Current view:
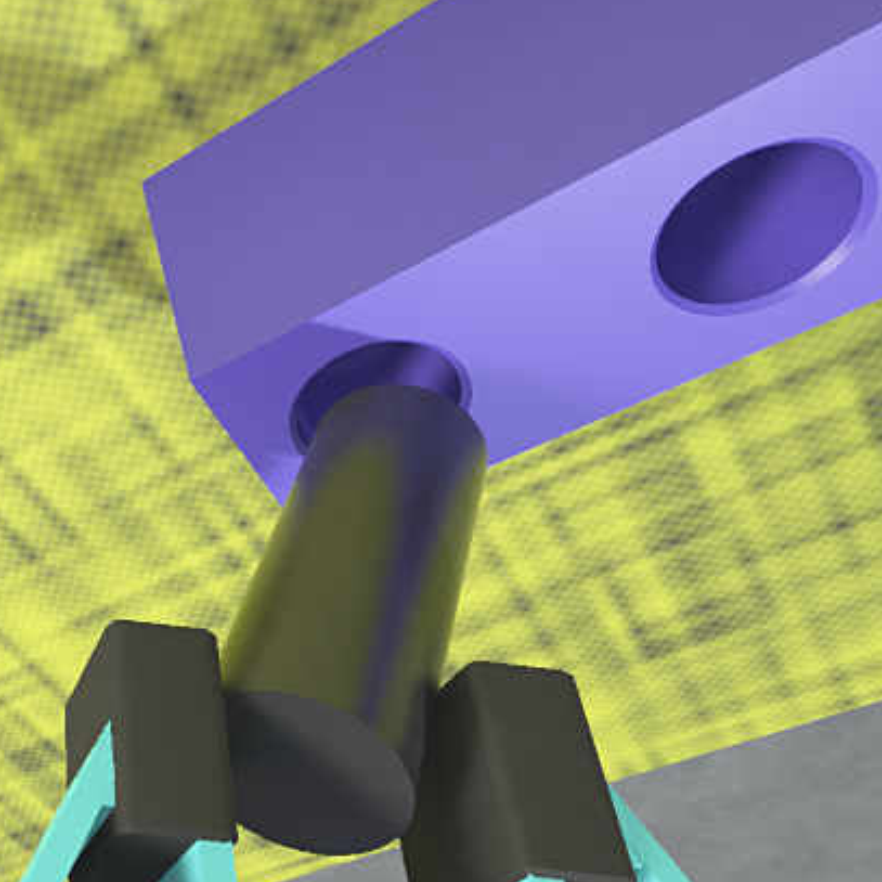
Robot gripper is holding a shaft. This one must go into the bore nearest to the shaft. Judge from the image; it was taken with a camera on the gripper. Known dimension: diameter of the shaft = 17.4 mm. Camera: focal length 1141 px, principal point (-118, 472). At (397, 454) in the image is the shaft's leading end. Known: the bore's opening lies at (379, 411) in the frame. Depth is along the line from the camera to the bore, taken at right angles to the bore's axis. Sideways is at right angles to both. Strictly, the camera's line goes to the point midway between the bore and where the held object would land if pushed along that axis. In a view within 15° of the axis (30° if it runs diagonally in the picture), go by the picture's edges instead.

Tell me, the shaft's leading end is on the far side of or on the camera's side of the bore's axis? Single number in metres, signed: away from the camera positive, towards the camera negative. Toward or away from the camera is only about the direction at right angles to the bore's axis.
0.000
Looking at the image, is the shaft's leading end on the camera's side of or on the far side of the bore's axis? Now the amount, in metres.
0.000 m
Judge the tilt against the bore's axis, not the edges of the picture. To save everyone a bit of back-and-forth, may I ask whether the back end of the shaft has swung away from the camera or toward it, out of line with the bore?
Toward
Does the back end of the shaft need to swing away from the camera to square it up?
Yes
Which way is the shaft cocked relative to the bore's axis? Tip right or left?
Right
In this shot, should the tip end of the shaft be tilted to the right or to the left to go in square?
It should be tilted to the left.
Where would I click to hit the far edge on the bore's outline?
(402, 463)
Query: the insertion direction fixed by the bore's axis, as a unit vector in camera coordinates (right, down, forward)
[0.06, -0.65, 0.76]
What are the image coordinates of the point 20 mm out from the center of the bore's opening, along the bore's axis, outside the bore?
(433, 534)
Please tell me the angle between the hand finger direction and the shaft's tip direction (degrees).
29 degrees
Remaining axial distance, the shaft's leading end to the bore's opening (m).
0.008 m
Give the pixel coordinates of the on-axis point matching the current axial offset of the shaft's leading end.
(398, 454)
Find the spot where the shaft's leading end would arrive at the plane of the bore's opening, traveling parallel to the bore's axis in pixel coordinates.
(378, 411)
